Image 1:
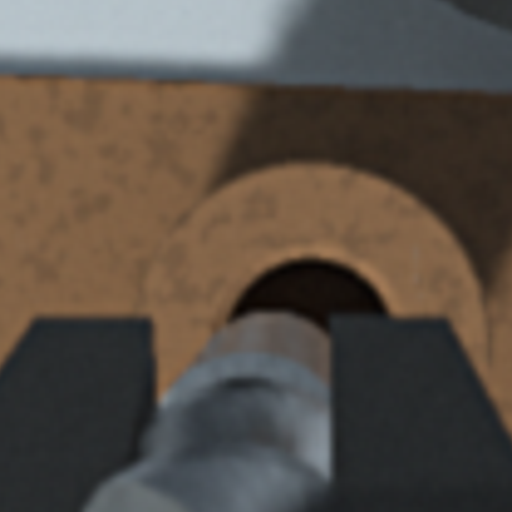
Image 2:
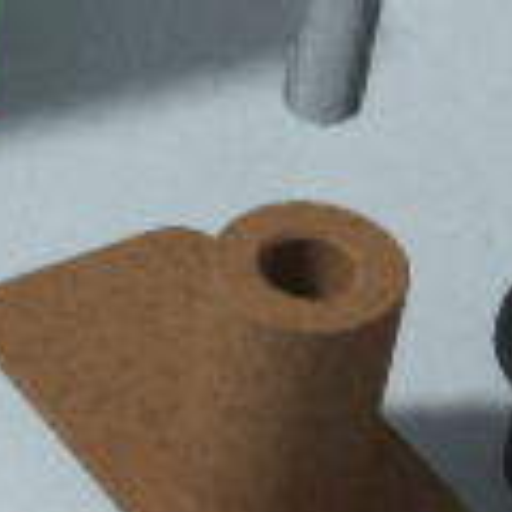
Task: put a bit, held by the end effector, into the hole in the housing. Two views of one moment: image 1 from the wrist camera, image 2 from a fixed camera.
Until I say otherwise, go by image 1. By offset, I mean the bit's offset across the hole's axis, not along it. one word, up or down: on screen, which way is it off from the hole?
down
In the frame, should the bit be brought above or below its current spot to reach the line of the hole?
Above
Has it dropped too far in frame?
Yes
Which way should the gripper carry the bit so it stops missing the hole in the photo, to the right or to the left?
It should carry it to the right.
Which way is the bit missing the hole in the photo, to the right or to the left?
It's missing it to the left.
